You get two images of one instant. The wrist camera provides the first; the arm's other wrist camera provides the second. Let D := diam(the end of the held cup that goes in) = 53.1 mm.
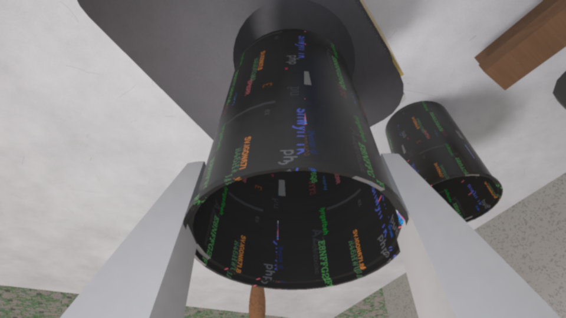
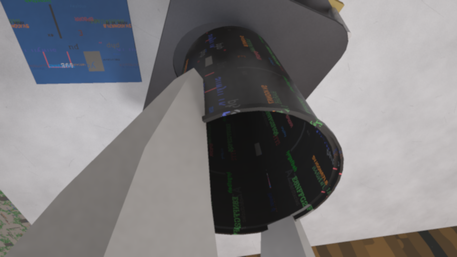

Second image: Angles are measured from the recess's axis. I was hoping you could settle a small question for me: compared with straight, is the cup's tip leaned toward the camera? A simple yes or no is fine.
No

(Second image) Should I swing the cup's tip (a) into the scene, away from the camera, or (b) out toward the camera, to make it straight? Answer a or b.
b

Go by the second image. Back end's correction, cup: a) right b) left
b

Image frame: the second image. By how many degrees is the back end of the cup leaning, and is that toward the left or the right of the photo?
4°, toward the right.

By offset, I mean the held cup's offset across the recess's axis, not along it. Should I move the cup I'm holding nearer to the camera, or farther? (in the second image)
I should move it farther.

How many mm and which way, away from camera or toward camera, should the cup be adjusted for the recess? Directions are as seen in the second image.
3.3 mm away from the camera.
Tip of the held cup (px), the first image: (291, 84)
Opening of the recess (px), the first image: (293, 63)
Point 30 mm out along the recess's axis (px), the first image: (287, 91)
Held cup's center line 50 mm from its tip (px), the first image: (293, 161)
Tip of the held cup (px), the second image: (229, 71)
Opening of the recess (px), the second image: (220, 67)
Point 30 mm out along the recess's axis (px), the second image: (219, 100)
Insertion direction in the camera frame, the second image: [-0.01, -0.74, 0.68]
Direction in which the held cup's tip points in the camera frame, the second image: [-0.09, -0.62, 0.78]
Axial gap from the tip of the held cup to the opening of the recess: 9.3 mm
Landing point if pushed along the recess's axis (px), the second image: (229, 62)
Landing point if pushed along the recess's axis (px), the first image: (293, 76)

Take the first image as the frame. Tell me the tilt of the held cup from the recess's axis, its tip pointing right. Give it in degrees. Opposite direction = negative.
-7

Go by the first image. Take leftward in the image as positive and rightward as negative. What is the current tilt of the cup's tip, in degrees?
7°
